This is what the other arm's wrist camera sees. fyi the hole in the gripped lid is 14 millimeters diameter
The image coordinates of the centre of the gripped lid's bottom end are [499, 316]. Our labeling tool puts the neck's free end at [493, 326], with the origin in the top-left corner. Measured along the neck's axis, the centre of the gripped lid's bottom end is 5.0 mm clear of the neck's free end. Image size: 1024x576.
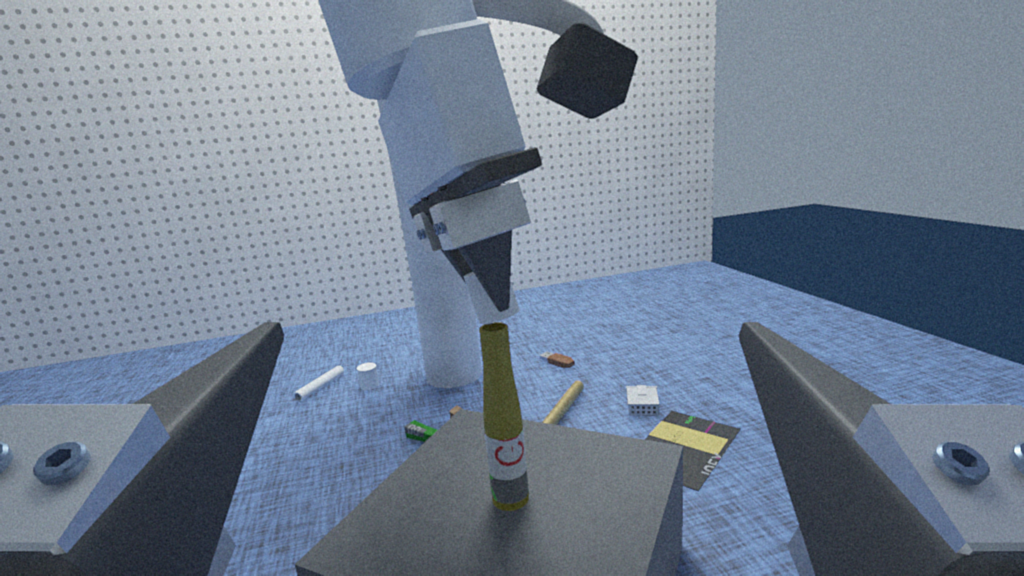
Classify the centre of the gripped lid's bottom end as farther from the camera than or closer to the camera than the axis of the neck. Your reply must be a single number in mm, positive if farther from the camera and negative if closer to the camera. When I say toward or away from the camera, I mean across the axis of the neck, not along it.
-1.8
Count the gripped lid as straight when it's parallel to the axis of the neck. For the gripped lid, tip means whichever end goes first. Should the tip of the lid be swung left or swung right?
It should be swung left.
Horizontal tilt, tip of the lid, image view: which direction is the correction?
Left
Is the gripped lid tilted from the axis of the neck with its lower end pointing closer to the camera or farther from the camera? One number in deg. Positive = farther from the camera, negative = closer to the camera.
-8
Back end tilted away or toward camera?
away
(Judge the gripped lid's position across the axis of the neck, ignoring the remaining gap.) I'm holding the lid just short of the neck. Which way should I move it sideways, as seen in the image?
Left.
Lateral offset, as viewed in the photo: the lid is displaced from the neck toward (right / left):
Right
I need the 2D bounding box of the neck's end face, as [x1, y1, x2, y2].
[478, 321, 508, 332]
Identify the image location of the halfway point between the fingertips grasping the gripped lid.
[496, 308]
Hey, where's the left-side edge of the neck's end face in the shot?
[478, 328]
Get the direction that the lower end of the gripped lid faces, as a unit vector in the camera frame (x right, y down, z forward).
[0.30, 0.94, 0.15]
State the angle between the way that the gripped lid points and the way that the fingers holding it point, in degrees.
0
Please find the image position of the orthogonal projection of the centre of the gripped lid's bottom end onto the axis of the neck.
[492, 315]
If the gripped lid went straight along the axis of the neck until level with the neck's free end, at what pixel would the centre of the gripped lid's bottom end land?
[500, 327]
